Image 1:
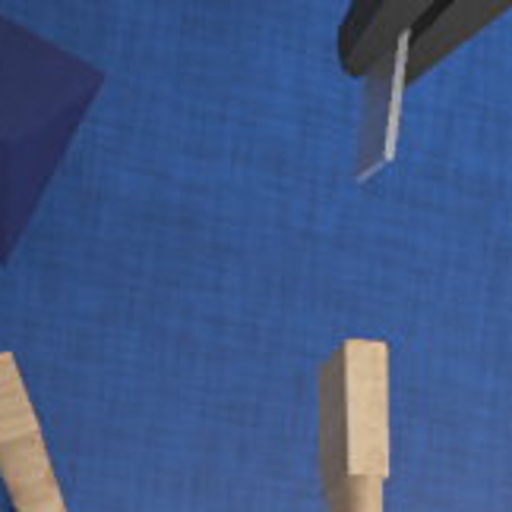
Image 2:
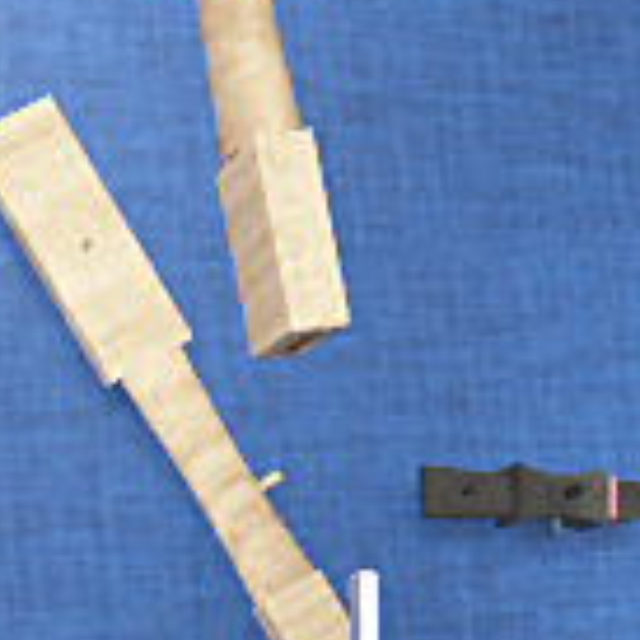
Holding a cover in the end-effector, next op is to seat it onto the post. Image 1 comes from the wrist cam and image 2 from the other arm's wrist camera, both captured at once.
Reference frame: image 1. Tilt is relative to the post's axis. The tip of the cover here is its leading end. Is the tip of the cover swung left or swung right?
It's swung left.
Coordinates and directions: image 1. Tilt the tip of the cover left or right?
Right
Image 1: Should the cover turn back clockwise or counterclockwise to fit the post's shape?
clockwise
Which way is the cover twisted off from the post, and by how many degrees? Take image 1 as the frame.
Counterclockwise, 14°
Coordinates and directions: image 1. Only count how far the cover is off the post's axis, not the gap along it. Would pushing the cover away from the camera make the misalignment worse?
Yes
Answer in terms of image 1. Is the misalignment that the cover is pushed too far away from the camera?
Yes
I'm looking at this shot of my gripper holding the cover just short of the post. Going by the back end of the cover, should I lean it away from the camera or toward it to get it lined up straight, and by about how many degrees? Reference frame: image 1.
Toward the camera, 5°
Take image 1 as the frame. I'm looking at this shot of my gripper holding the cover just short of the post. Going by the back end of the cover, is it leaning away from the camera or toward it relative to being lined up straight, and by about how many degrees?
Away from the camera, 5°
